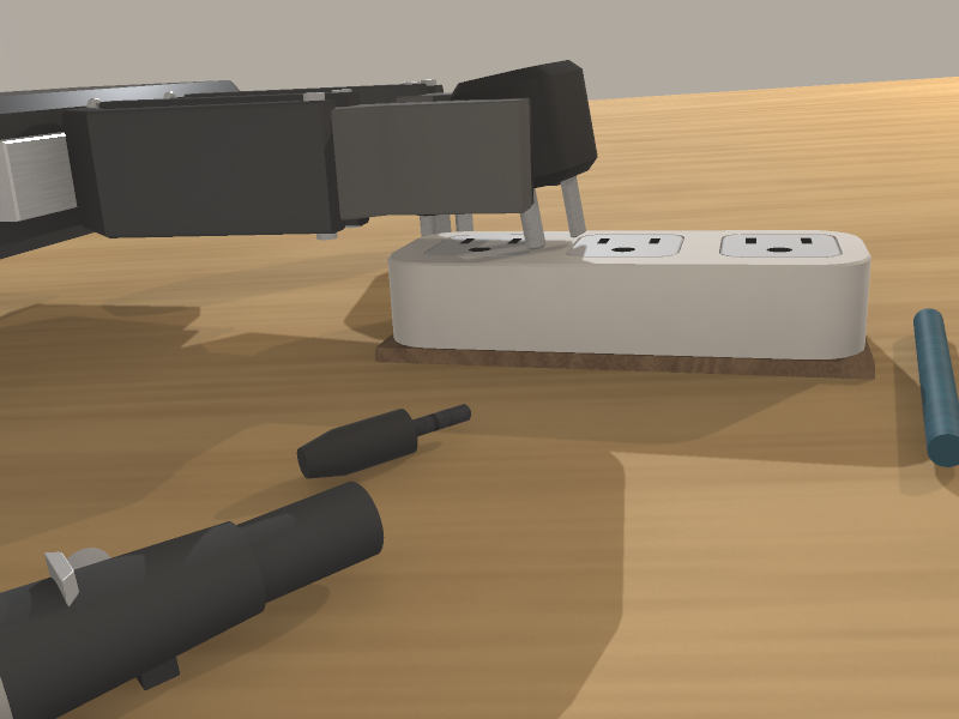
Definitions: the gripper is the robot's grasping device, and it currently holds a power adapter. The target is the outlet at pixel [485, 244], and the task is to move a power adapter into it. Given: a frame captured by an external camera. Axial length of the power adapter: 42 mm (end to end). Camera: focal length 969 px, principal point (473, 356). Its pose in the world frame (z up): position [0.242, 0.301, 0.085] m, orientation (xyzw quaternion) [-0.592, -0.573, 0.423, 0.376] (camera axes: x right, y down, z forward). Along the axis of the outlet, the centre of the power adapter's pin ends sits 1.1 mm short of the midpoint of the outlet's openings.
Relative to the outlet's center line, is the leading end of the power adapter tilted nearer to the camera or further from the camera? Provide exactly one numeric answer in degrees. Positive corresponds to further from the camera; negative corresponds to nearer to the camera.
-2
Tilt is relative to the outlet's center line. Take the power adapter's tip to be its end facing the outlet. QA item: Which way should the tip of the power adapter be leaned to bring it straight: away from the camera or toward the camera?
The tip should be leaned 2° away from the camera.
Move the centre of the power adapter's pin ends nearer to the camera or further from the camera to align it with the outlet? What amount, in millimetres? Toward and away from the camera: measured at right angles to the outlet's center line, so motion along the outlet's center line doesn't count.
6.3 mm further
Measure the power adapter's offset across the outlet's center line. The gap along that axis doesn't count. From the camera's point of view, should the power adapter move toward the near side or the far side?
Toward the far side.
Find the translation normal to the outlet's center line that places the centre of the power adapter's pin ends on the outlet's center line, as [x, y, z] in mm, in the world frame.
[-6.5, -15.3, -0.2]
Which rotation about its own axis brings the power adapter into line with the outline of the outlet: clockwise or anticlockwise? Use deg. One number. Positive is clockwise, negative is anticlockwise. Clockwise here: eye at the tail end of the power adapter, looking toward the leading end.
-15
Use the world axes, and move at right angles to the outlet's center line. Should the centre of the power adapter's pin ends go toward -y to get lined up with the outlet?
Yes
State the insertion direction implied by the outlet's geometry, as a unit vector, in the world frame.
[0.07, -0.02, -1.00]
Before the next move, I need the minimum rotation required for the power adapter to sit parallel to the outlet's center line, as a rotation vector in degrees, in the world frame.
[-9, 2, -1]
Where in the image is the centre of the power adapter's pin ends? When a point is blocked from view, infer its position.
(547, 242)
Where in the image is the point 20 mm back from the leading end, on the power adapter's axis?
(531, 162)
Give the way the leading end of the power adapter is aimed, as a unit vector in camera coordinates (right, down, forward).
[0.21, 0.95, 0.25]
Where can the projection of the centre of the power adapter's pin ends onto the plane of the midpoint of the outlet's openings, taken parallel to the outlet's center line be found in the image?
(547, 246)
